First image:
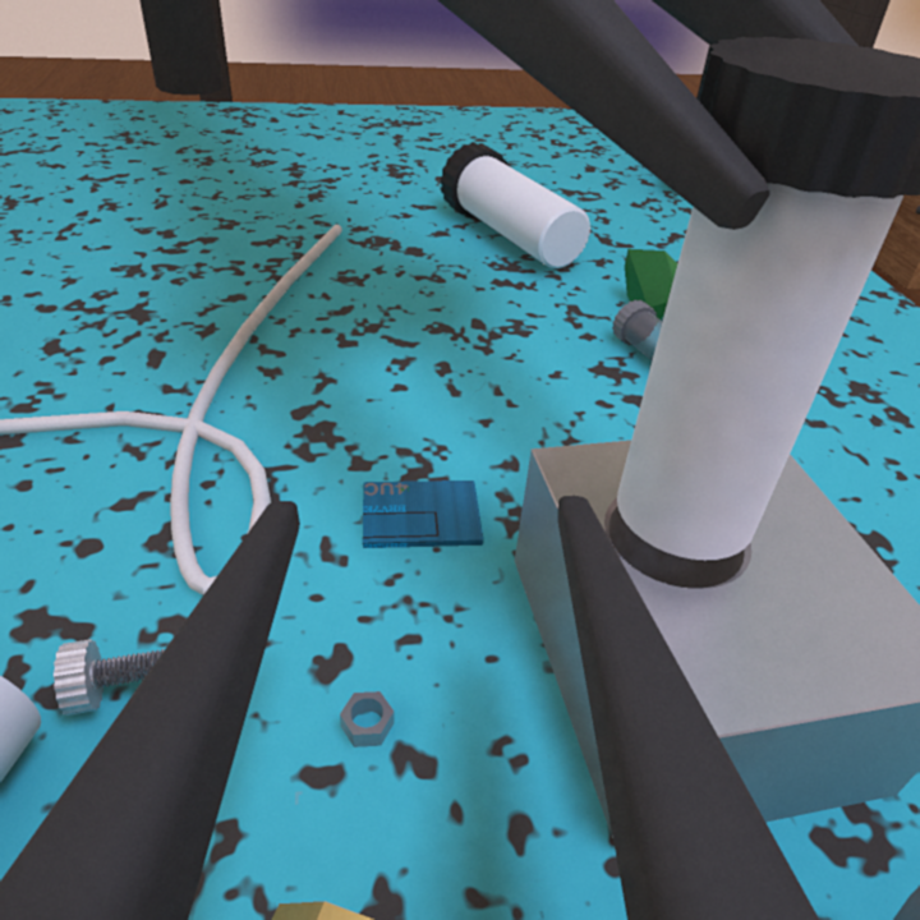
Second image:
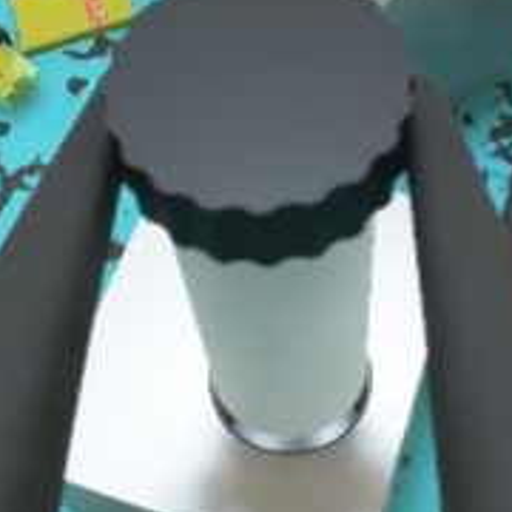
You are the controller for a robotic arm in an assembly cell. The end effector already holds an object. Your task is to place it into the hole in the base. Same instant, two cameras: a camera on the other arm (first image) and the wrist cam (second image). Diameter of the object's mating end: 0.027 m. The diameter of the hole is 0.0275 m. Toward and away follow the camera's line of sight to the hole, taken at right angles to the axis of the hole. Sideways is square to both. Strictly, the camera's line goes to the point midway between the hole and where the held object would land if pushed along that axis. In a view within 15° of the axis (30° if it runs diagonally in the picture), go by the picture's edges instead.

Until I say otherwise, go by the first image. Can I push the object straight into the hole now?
Yes. It's lined up and straight, so slide it straight in.
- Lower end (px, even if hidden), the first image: x=683, y=513
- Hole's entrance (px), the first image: x=677, y=533
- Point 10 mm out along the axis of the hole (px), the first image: x=689, y=497
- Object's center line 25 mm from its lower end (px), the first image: x=719, y=411
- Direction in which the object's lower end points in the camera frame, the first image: [-0.06, 0.77, 0.63]
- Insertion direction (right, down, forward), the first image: [-0.06, 0.77, 0.64]
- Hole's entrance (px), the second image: x=290, y=377
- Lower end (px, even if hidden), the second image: x=289, y=365
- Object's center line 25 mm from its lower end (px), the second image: x=281, y=304
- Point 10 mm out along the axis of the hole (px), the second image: x=288, y=356
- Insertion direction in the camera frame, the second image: [0.02, 0.66, 0.75]
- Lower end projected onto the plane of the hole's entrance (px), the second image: x=290, y=377
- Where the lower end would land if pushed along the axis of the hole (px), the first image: x=677, y=533

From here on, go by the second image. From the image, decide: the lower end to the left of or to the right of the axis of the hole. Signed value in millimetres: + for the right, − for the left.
0

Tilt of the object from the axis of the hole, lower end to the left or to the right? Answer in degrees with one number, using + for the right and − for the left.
0
